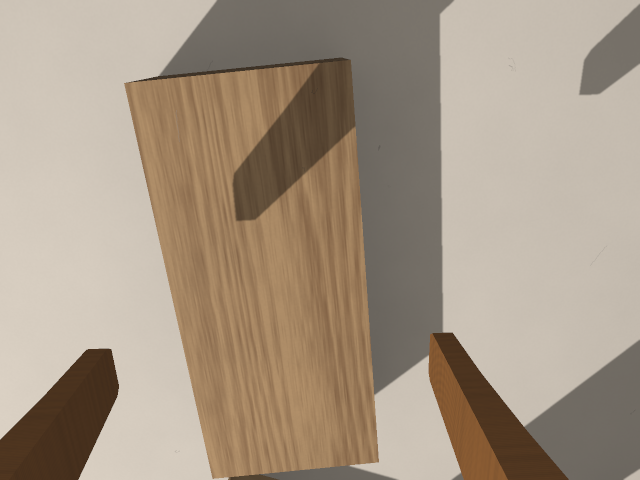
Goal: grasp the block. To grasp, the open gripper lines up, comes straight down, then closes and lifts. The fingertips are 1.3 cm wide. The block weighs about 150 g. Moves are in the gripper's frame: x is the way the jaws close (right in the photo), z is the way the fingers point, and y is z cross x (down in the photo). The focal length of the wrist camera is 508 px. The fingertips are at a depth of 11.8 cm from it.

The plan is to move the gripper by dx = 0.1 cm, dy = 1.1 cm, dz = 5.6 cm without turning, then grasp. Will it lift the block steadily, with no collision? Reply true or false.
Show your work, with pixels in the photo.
Open fingertips: (180, 297) and (392, 287)
Their height above the table: 1.1 cm
Way in: clear.
The fingers overlap it by 2.2 cm from their tips.
Width at the pads: 5.7 cm
Once gripped, the pads press on it head-on.
Weight: about 150 g
Center of mass: (273, 278), 0.9 cm horizontally from the middle of where it's gripped
The pads can hold that.
Answer: true

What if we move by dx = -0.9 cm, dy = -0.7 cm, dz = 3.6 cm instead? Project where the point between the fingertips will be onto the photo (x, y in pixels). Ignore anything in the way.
(247, 271)

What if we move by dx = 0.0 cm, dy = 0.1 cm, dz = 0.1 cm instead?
(273, 360)

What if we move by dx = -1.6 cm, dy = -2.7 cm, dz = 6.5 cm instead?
(229, 181)
